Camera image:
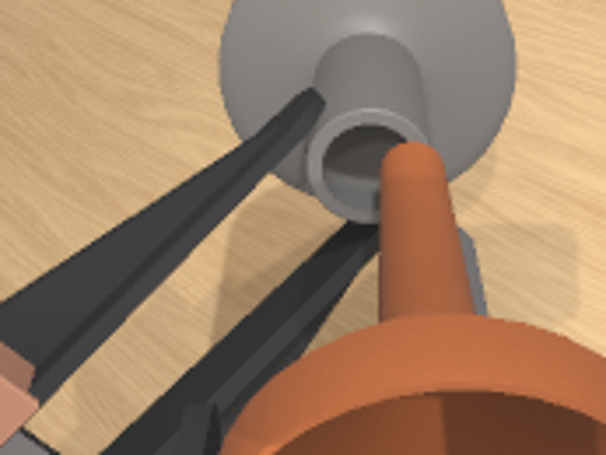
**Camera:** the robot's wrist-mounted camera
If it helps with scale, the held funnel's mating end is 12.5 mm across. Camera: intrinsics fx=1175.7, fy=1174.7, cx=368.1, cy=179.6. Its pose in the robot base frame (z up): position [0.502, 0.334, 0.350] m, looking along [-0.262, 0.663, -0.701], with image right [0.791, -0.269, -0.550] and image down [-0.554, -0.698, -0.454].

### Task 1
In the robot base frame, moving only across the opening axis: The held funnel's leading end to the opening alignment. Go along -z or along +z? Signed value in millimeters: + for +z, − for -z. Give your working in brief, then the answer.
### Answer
Move right ≈ -6.7 mm, along [0.83, -0.24, -0.51]
Move farther from the camera ≈ -0.4 mm, along [-0.56, -0.35, -0.75]
z: -6.7 × -0.51 + -0.4 × -0.75 = 3.7 mm
So: +3.7
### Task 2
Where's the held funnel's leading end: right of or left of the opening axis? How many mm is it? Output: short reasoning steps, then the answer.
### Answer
Leading end at (412, 171), opening at (369, 168)
Gap along the axis ≈ 1.0 mm
Pushed straight in, it lands at (412, 168)
Its miss has a component of 42.6 px right
Scale that way ≈ 6.39 px/mm
Offset = 42.6 / 6.39 = 6.7 mm
So: Right, 6.7 mm
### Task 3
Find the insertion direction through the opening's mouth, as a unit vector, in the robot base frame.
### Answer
[0.00, 0.90, -0.43]
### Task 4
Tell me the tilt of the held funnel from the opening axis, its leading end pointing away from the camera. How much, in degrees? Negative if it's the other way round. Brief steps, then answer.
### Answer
If it were straight, the held funnel would be seen about 26° from end-on
It's seen about 26° from end-on
Its back end leans 26 - 26 = 0°
So: 0
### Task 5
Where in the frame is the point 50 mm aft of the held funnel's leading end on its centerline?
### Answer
(430, 353)
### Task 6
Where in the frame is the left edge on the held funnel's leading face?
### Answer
(380, 172)
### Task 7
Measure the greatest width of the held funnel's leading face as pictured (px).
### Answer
64 px
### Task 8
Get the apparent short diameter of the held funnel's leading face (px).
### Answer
57 px
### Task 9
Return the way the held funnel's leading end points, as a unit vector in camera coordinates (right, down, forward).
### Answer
[-0.01, -0.44, 0.90]
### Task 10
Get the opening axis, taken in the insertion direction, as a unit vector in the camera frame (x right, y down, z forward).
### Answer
[-0.01, -0.44, 0.90]
